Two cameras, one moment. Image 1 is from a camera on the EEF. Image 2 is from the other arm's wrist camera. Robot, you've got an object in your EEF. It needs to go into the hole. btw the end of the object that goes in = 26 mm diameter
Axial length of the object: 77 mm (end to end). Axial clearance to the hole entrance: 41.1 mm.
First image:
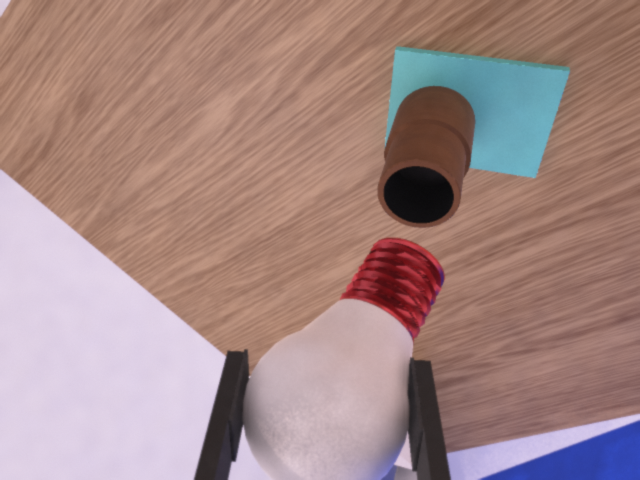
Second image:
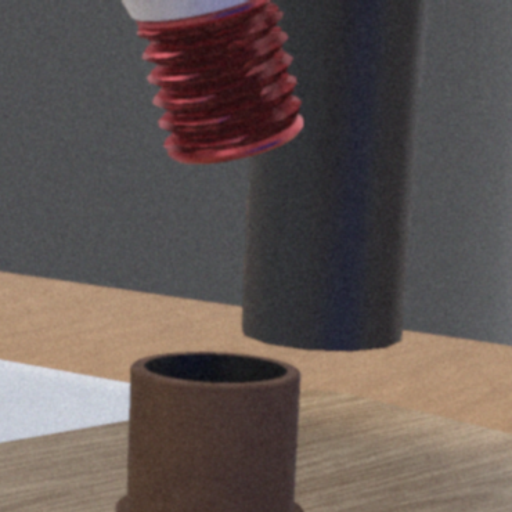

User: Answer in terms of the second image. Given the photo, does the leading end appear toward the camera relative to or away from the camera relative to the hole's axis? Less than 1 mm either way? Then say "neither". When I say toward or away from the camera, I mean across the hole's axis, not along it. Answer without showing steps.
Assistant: Away

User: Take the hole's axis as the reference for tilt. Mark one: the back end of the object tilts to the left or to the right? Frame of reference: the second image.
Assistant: left

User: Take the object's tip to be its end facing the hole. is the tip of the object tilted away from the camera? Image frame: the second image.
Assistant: yes

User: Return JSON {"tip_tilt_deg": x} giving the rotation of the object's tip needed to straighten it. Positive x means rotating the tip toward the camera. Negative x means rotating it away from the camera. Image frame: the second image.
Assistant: {"tip_tilt_deg": 12}
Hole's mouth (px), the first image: [418, 195]
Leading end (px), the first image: [408, 263]
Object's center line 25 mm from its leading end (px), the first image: [373, 324]
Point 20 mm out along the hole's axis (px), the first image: [410, 228]
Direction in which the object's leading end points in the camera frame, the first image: [0.49, -0.71, 0.51]
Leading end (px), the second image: [236, 141]
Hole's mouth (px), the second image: [215, 367]
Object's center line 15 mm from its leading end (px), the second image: [218, 60]
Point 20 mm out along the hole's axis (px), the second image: [220, 259]
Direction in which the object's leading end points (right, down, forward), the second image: [0.21, 0.89, 0.40]
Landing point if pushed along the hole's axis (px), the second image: [226, 364]
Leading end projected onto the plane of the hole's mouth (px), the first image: [424, 189]
